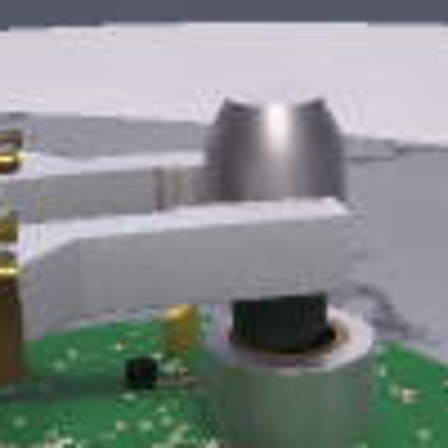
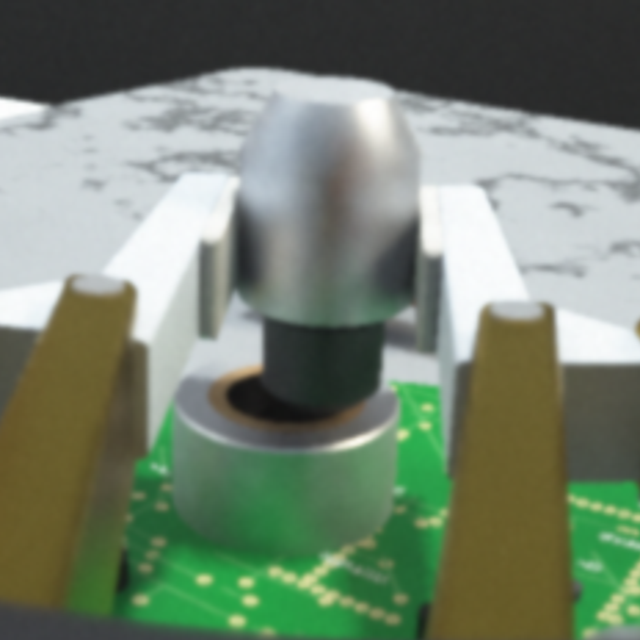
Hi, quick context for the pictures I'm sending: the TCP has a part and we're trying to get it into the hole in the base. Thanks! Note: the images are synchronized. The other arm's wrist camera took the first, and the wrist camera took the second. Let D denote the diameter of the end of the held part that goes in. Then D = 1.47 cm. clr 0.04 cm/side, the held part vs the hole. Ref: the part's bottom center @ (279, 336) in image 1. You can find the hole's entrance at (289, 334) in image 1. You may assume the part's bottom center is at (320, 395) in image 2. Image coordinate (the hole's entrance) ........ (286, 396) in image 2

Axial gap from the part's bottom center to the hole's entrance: 1.6 mm
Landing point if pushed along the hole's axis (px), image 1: (279, 346)

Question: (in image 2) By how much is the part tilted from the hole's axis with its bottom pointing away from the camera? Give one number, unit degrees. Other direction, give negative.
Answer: 0
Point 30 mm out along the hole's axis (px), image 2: (295, 169)
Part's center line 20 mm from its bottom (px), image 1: (276, 215)
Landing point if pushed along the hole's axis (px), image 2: (320, 406)
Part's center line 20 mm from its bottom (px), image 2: (327, 244)

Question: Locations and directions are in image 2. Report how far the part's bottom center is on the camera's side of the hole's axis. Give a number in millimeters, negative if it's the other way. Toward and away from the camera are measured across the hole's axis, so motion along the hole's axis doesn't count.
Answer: 2.5

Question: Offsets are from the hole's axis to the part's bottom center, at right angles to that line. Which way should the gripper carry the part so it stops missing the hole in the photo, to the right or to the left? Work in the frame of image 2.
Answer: It should carry it to the left.

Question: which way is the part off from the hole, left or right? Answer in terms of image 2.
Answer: right
